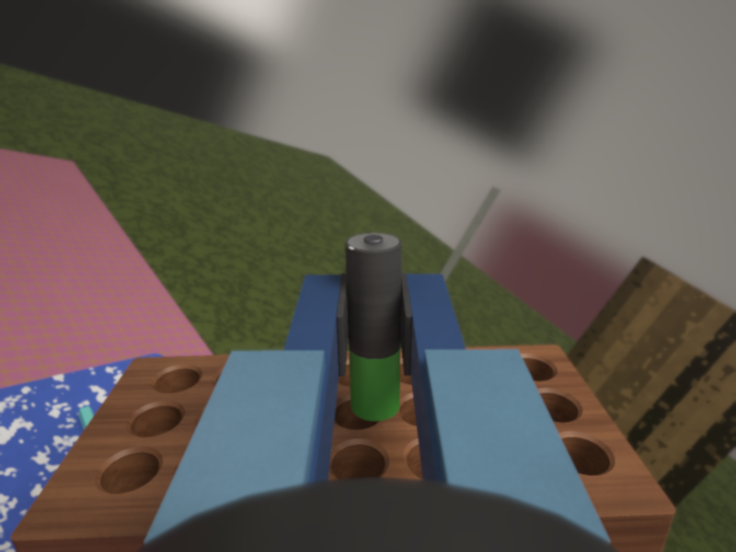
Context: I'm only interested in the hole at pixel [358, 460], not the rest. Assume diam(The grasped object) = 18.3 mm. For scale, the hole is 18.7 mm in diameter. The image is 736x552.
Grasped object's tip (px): (375, 405)
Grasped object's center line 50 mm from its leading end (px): (373, 283)
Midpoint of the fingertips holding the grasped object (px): (374, 300)
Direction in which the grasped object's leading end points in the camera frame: [0.01, 0.92, 0.40]
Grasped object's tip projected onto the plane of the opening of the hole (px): (375, 425)

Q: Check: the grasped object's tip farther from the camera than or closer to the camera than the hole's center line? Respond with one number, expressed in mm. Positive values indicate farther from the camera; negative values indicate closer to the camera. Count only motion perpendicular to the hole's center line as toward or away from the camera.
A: 17.9
